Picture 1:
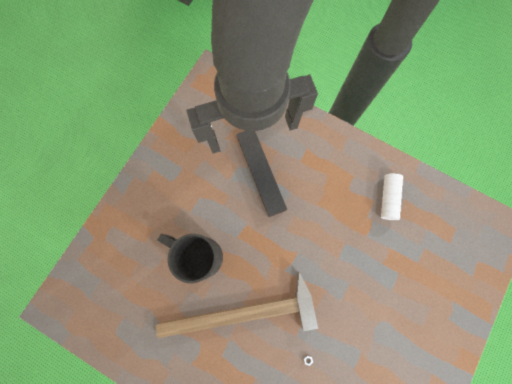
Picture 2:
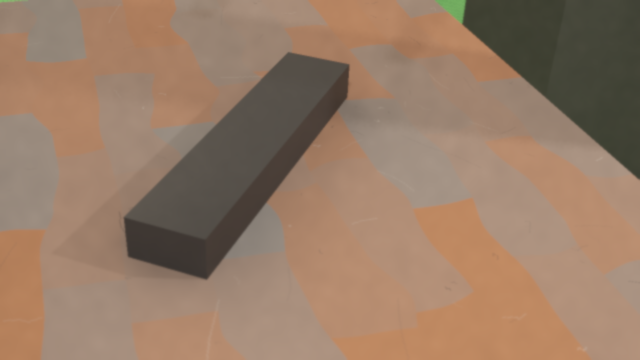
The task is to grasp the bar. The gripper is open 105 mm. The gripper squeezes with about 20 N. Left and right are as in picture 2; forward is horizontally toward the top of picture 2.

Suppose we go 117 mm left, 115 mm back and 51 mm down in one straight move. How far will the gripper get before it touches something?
About 127 mm
